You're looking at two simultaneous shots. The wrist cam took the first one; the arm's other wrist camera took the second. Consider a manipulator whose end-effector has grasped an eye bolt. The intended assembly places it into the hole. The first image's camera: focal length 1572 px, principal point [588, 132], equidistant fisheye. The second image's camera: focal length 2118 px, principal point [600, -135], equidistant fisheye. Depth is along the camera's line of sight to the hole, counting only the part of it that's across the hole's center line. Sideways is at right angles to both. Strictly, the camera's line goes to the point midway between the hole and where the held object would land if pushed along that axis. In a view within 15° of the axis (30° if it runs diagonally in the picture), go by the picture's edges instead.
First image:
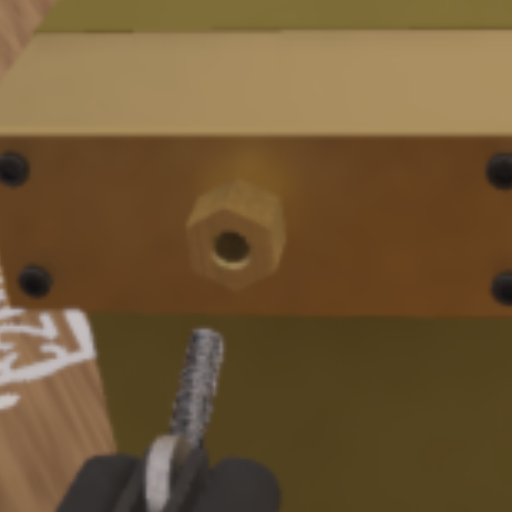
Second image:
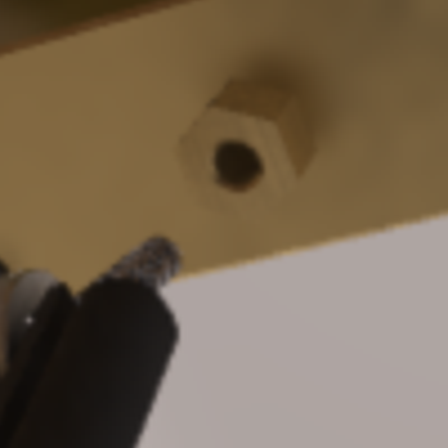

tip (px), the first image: [206, 341]
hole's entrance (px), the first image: [230, 249]
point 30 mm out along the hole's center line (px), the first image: [173, 402]
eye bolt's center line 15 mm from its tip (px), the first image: [185, 440]
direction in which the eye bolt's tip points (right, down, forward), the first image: [-0.03, -0.59, 0.81]
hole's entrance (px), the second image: [235, 165]
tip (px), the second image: [161, 257]
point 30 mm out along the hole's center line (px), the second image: [132, 315]
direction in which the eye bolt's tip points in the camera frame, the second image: [0.20, -0.15, 0.97]
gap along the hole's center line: 18.8 mm
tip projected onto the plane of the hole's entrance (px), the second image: [223, 168]
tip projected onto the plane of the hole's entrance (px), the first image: [239, 250]
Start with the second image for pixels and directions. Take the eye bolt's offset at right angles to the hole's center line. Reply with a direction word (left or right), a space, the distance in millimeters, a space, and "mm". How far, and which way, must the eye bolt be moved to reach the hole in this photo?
right 1.1 mm
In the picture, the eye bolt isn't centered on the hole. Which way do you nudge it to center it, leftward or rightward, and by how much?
Rightward, 1.1 mm
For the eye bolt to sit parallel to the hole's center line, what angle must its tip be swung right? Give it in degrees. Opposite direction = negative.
-5
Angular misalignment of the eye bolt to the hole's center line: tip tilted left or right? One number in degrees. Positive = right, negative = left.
5
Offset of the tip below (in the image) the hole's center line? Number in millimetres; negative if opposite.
0.3
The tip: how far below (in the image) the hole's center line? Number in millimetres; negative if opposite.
0.3
